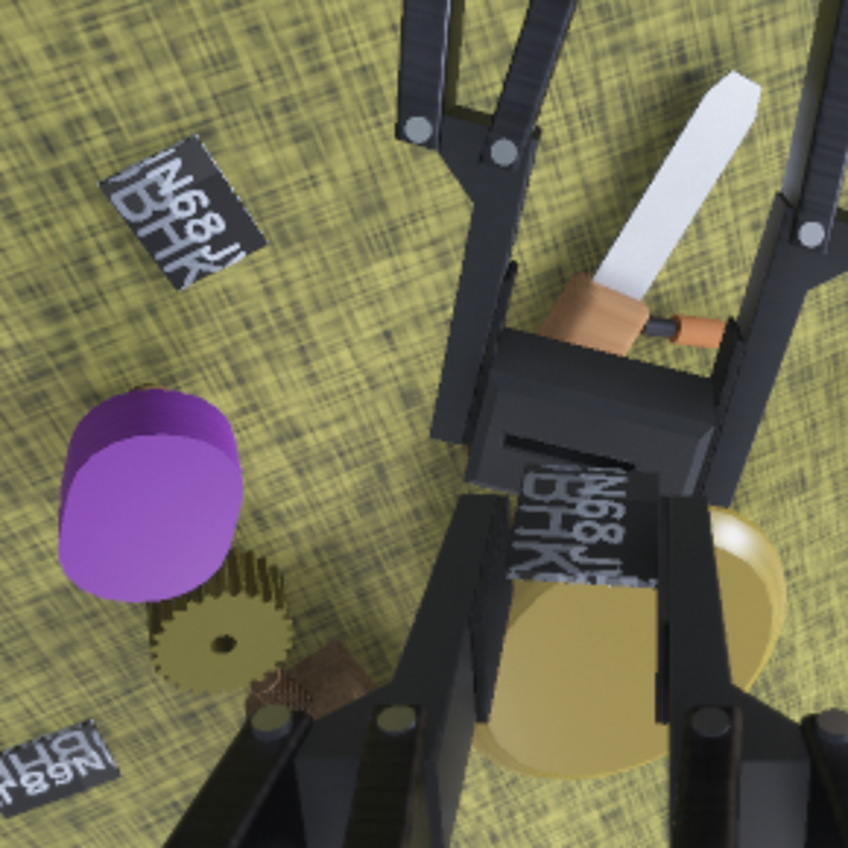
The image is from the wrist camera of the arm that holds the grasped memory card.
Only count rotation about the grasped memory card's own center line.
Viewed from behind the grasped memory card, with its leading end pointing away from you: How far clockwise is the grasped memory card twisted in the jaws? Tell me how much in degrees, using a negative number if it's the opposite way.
4
